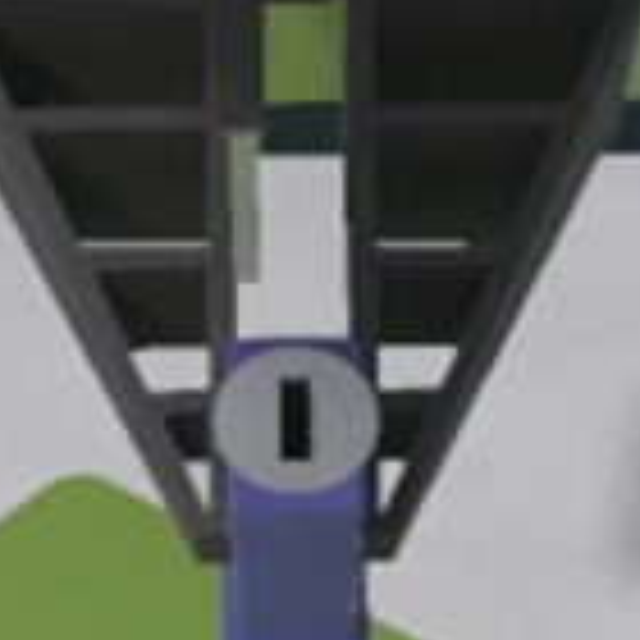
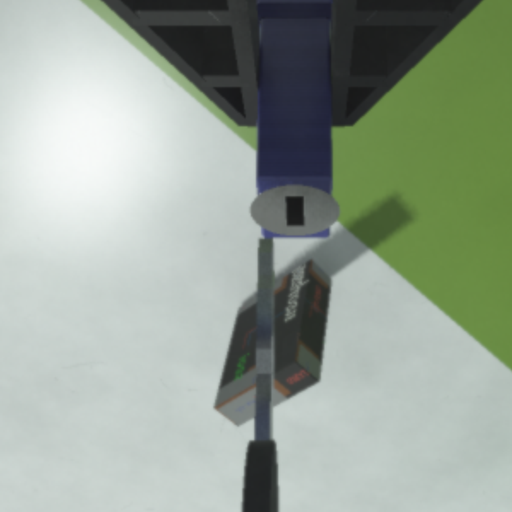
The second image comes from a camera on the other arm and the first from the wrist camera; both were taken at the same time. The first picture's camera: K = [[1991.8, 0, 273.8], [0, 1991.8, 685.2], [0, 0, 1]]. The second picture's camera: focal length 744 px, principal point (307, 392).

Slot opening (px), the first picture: (295, 419)
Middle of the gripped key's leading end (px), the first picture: (248, 265)
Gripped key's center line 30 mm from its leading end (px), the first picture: (240, 1)
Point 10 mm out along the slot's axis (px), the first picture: (295, 351)
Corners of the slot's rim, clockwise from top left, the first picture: (278, 376), (311, 376), (313, 462), (279, 462)
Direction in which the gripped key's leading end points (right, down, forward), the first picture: [0.00, 0.33, 0.94]
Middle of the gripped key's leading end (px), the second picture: (266, 241)
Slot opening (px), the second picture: (295, 211)
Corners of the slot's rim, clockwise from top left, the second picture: (285, 196), (304, 196), (304, 226), (286, 226)
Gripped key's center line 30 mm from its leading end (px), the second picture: (263, 474)
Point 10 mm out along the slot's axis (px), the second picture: (294, 274)
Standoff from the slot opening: 9.5 mm
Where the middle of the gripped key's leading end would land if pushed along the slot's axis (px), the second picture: (267, 178)
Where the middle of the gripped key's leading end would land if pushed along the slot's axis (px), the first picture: (250, 332)

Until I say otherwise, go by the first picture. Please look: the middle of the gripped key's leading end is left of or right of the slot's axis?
Left

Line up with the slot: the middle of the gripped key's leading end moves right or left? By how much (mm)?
Right, 3.4 mm

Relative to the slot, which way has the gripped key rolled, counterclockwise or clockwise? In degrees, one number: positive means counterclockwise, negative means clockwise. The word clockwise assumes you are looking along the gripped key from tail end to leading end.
0

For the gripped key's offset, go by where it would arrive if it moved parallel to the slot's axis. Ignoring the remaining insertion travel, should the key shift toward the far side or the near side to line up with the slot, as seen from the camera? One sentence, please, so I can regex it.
It should shift toward the near side.

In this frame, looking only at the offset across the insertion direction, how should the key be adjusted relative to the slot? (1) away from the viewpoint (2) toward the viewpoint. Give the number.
2

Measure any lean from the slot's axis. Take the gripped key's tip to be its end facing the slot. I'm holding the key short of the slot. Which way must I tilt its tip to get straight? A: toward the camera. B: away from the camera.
A

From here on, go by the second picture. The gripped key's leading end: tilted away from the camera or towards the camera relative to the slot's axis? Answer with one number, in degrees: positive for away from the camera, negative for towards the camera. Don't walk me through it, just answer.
-2
